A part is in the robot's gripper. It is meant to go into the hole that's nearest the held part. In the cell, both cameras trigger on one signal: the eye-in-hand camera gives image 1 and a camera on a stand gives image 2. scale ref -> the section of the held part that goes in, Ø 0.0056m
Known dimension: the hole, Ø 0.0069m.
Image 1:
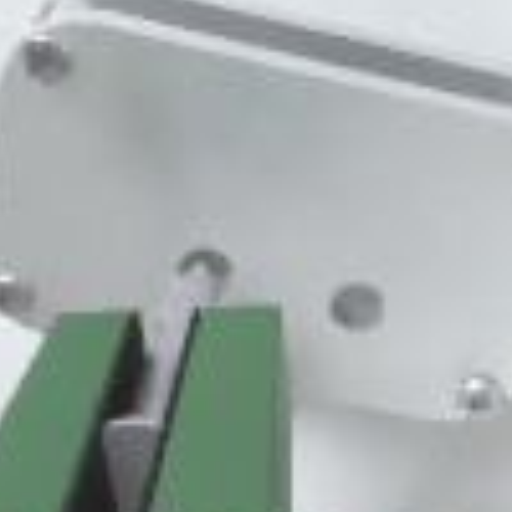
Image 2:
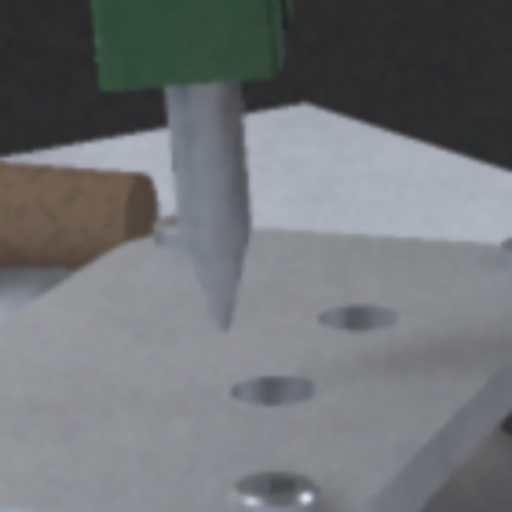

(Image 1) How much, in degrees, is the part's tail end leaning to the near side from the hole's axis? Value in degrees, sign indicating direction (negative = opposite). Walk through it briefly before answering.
If it were straight, the part would be seen about 30° from end-on
It's seen about 28° from end-on
Its tail end leans 30 - 28 = 2° to the near side, so its tip points to the far side
Answer: 2
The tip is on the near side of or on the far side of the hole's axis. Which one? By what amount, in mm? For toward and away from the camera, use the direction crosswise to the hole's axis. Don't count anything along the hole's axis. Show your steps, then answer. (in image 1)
Image 1: tip at (202, 264), hole at (205, 273)
Image 2: tip at (223, 330), hole at (275, 390)
Let g be the gap along the axis, d the offset away from image 1's camera, and s the offset to the right in image 1
s ≈ -0.6 mm
In image 1 it looks -0.9 mm out along the axis: 0.51 g + 0.86 d = -0.9
In image 2 it looks 4.8 mm out along the axis: 0.94 g - 0.12 d + 0.31 s = 4.8
Solving: g = 4.8 mm, d = -3.9 mm
Answer: near side, 3.9 mm
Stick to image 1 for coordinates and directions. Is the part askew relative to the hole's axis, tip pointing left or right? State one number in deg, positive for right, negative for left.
2
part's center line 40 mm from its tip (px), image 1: (148, 453)
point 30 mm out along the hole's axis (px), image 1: (176, 415)
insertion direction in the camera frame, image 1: [-0.09, -0.35, 0.93]
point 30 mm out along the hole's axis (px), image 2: (267, 8)
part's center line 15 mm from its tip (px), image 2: (207, 144)
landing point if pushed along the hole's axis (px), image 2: (225, 388)
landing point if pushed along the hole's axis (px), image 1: (206, 245)
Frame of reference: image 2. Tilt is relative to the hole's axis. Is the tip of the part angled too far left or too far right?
Too far right
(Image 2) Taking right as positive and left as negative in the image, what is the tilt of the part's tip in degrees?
3°
